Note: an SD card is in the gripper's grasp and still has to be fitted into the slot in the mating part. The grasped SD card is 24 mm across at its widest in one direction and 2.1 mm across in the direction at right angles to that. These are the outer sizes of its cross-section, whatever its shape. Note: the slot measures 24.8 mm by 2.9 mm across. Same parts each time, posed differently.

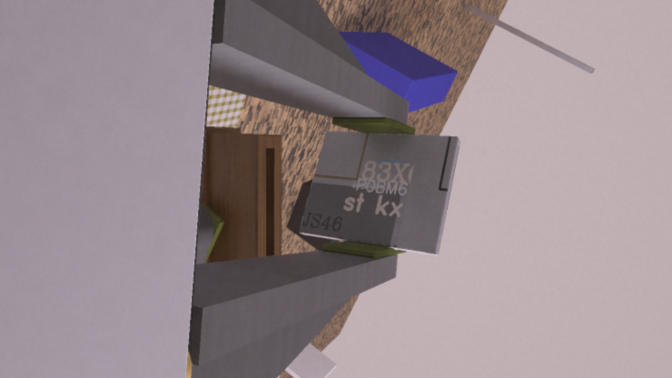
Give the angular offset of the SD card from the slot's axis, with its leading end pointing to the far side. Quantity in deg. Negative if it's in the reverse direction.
1

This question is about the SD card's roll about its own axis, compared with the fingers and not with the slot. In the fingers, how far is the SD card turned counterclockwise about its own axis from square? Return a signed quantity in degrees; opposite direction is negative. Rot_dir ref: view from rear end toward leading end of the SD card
-16

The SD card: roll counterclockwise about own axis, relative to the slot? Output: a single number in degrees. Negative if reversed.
-22

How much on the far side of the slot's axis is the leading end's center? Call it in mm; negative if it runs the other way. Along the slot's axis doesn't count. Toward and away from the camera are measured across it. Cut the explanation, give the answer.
3
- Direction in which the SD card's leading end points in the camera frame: [-0.89, -0.09, 0.45]

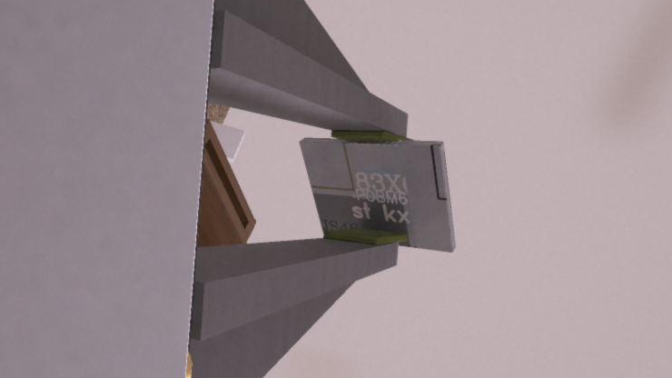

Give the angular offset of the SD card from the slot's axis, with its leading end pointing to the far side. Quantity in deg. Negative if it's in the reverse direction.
14

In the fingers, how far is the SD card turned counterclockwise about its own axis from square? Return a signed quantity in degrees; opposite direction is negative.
30

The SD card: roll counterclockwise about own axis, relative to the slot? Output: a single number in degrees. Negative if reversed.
-10

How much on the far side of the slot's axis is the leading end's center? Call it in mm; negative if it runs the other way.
1
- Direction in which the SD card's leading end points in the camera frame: [-0.90, -0.07, 0.44]

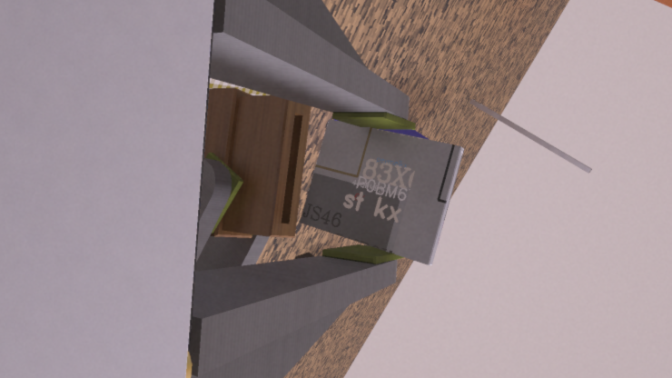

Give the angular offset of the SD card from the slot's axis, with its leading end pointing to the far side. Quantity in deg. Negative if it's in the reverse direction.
0

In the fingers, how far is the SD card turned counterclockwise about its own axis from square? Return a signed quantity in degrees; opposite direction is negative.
-7

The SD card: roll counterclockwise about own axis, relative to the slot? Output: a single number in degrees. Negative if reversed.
-2

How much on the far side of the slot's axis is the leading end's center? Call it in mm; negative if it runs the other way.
3
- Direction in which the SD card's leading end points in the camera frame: [-0.87, -0.23, 0.44]

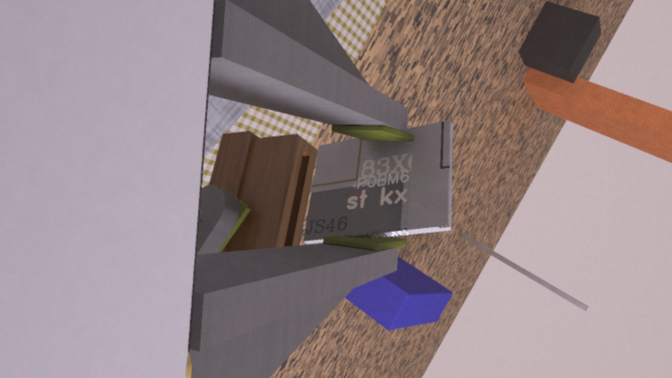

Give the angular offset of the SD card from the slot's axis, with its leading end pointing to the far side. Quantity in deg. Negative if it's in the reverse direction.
-3

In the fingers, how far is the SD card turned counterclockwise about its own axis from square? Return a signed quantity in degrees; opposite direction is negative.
-26

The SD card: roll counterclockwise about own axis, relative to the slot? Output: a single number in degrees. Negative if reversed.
-6

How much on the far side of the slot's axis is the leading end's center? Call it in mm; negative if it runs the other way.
-4
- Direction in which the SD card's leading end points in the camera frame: [-0.91, 0.13, 0.39]
